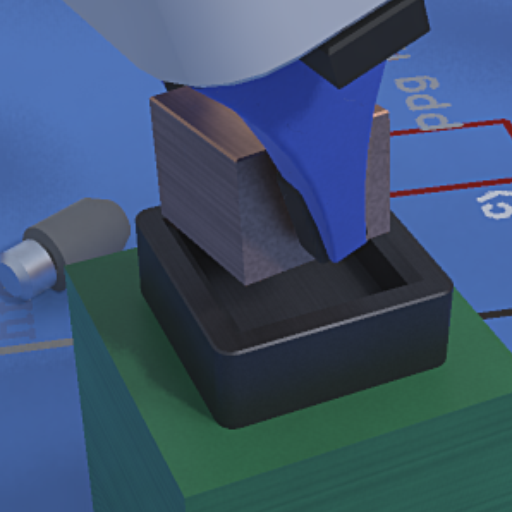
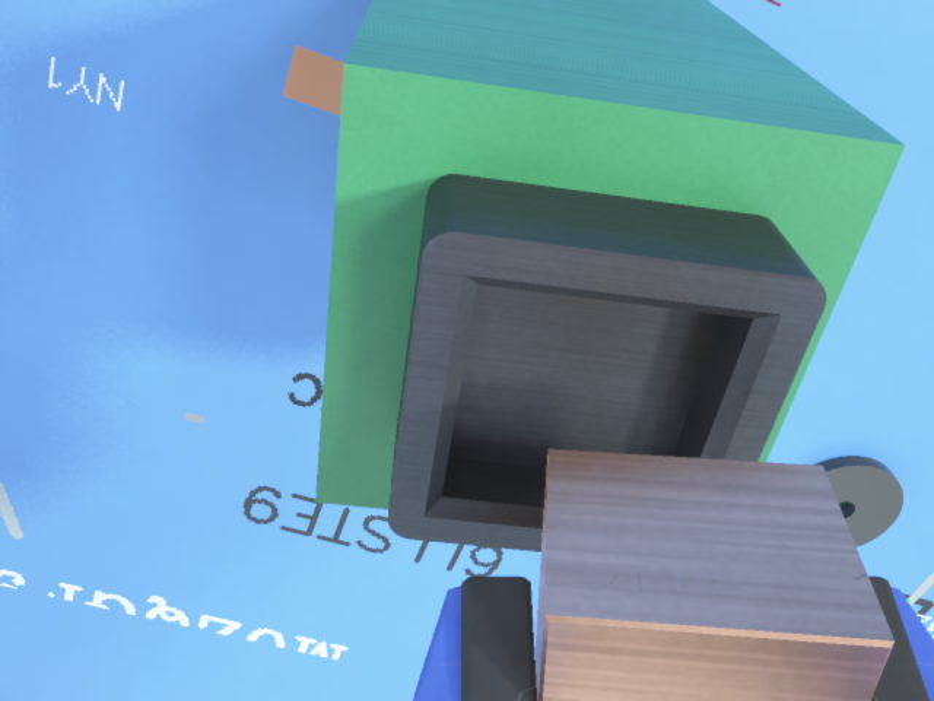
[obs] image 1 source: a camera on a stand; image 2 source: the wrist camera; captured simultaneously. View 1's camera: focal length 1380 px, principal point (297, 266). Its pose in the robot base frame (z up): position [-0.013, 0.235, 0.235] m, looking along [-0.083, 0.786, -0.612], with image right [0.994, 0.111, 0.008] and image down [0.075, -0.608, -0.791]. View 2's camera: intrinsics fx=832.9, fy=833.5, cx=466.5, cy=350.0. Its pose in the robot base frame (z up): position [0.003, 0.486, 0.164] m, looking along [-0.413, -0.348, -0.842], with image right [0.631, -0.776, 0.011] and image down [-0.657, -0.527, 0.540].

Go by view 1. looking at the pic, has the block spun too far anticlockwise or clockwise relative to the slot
anticlockwise
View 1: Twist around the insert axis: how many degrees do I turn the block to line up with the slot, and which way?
8°, clockwise
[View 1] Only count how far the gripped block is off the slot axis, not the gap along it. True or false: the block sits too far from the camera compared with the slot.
False
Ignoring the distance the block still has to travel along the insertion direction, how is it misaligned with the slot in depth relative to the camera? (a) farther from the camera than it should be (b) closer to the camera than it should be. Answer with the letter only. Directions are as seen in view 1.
b
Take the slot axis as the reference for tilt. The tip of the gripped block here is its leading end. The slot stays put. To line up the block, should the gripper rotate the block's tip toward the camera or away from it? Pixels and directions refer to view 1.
Rotate the tip 5° away from the camera.
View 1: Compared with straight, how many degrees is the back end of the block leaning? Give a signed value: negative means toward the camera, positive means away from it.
+5°
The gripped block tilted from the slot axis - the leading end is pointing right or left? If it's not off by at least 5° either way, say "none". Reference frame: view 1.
none
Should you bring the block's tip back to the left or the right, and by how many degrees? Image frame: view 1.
The left, 3°
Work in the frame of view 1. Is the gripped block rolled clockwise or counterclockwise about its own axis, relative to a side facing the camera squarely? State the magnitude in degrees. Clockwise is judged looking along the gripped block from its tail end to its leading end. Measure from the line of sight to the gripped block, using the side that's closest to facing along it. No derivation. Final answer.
counterclockwise, 30°
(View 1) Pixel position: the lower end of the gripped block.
(274, 224)
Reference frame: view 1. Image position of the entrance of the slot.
(289, 248)
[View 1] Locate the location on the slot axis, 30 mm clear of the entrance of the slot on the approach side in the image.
(290, 106)
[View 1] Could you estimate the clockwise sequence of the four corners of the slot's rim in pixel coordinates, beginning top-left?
(175, 221), (331, 182), (409, 276), (242, 323)
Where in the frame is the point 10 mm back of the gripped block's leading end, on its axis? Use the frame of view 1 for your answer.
(271, 172)
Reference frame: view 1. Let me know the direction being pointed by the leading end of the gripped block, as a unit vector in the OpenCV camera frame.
[0.04, 0.84, 0.53]
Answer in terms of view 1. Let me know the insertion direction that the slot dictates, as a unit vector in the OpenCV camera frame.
[-0.01, 0.79, 0.61]
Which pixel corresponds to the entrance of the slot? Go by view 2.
(588, 424)
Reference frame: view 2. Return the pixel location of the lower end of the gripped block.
(666, 551)
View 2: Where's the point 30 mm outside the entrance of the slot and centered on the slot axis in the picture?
(632, 625)
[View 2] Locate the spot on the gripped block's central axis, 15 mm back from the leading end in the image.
(682, 663)
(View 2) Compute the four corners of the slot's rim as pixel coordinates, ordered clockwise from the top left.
(478, 293), (759, 327), (679, 531), (441, 507)
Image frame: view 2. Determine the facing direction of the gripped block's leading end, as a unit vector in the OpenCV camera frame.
[0.10, -0.53, 0.84]
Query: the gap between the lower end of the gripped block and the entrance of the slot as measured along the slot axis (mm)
13 mm
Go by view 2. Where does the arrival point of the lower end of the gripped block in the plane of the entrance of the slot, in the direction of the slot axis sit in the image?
(643, 474)
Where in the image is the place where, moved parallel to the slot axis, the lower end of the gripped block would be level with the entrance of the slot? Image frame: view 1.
(274, 285)
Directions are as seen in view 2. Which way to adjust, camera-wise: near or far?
Near.
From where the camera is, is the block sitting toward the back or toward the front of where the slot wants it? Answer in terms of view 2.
back
